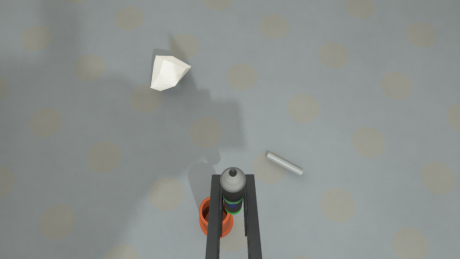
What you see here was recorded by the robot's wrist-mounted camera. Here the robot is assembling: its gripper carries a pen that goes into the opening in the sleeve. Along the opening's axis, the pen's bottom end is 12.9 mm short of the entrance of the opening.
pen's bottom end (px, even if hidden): [233, 206]
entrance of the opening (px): [214, 211]
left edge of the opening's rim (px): [201, 211]
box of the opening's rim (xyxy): [201, 198, 227, 224]
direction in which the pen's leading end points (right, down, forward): [0.01, 0.29, 0.96]
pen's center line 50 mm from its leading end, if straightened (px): [234, 184]
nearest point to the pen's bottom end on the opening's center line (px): [214, 207]
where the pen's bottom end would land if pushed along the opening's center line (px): [233, 210]
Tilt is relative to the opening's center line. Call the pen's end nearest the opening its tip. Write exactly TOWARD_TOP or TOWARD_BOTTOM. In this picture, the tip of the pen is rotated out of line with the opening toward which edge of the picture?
TOWARD_TOP
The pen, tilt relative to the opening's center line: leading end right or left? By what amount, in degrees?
right, 1 deg
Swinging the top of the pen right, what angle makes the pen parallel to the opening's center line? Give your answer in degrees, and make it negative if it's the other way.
1
